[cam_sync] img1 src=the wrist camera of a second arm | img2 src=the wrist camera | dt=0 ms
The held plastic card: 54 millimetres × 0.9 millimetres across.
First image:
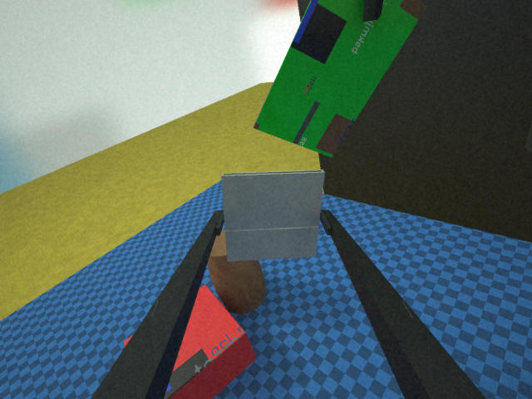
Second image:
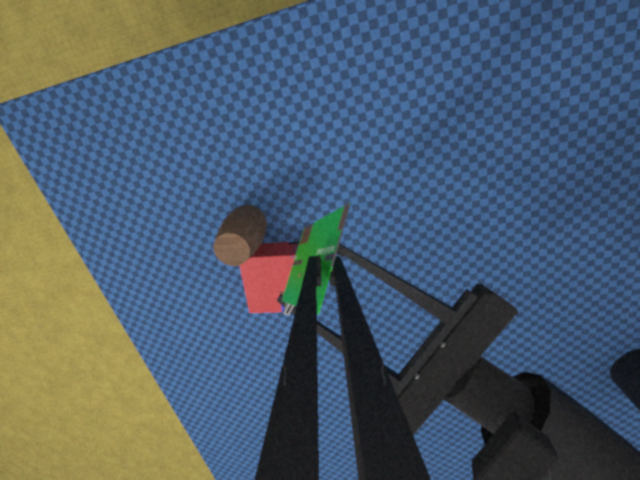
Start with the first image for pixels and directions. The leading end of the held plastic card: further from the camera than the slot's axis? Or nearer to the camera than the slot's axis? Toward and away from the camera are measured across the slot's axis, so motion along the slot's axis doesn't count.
further

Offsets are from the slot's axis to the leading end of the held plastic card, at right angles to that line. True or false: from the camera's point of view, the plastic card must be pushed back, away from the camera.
False

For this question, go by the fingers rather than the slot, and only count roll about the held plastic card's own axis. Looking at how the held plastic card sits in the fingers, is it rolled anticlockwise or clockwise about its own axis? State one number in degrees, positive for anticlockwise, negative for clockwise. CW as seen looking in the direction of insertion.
-18

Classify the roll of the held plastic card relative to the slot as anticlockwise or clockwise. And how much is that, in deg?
7 degrees anticlockwise

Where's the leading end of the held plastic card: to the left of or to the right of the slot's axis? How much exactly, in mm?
11.4 mm right

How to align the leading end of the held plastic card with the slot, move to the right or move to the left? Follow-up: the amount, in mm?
11.4 mm left

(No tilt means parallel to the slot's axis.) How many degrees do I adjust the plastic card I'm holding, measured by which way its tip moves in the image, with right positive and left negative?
25°

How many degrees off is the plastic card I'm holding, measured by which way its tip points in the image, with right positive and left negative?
-25°

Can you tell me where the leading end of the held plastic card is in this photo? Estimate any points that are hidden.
[294, 143]

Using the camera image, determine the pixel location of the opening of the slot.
[273, 172]

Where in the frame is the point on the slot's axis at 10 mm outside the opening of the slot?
[273, 155]

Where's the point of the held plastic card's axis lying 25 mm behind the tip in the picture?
[316, 103]

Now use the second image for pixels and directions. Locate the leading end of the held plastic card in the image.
[293, 263]

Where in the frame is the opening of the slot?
[303, 283]

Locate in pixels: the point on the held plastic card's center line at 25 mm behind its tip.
[302, 262]

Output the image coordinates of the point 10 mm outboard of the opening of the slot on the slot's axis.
[302, 288]

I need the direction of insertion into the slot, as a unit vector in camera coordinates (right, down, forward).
[0.01, -0.20, 0.98]

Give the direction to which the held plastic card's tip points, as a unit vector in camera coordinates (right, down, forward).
[-0.27, 0.13, 0.96]

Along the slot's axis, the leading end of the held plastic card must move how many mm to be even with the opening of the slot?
12.1 mm

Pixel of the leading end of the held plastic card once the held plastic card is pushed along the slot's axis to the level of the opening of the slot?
[294, 258]

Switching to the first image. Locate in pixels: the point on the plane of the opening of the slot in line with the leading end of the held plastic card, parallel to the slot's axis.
[293, 162]
